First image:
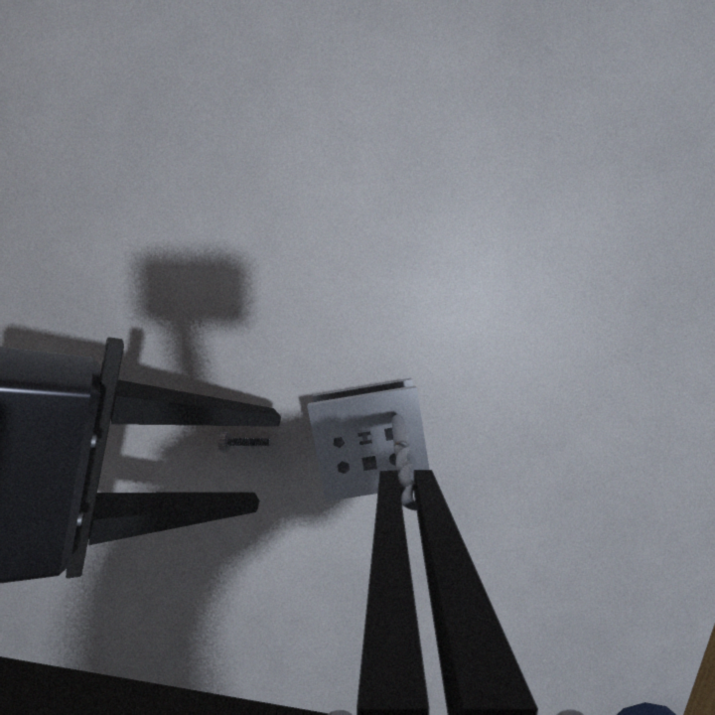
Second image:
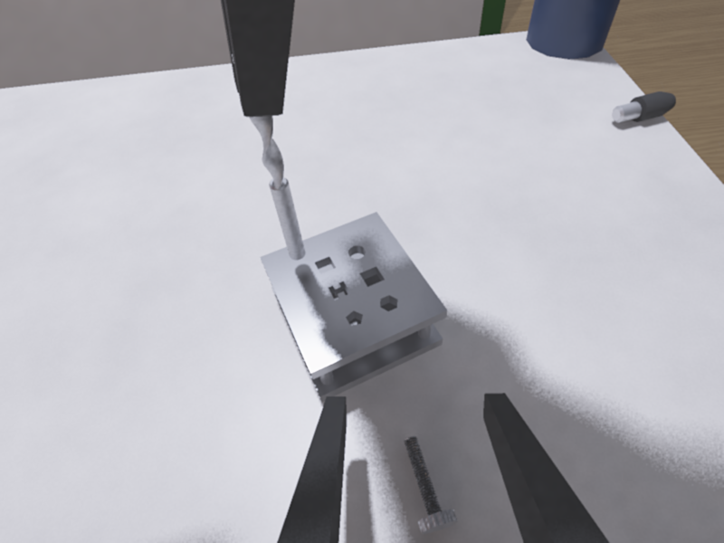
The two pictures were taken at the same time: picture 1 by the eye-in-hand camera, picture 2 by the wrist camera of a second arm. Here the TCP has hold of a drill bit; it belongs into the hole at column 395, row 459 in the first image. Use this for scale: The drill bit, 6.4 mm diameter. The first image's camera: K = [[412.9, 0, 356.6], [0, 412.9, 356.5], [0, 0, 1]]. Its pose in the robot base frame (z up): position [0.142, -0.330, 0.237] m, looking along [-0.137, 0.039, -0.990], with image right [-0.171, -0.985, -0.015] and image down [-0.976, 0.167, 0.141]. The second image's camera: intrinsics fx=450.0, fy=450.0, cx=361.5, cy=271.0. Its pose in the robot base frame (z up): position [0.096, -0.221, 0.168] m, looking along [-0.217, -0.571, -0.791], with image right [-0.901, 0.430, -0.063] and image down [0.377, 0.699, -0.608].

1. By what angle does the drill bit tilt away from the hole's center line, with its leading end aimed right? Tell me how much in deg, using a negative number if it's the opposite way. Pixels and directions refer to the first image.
+2
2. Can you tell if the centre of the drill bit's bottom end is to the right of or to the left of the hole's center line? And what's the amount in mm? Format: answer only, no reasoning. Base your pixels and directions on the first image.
right, 5.7 mm
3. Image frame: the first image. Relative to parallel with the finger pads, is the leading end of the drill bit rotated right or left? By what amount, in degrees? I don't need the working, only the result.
right, 2 degrees
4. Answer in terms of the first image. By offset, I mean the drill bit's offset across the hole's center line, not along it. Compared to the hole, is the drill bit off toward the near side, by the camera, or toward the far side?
Toward the near side, 22.8 mm.
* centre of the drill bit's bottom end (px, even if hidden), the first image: (397, 420)
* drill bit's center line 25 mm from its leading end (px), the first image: (400, 437)
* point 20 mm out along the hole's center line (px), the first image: (398, 475)
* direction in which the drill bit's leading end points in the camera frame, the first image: [0.06, -0.15, 0.99]
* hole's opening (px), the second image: (356, 252)
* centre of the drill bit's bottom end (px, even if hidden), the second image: (297, 254)
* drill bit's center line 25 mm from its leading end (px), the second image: (285, 210)
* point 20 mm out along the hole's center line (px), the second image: (352, 217)
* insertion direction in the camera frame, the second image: [0.06, 0.61, 0.79]
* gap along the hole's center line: 7.3 mm
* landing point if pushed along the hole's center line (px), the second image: (300, 266)
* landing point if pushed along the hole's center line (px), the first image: (396, 416)
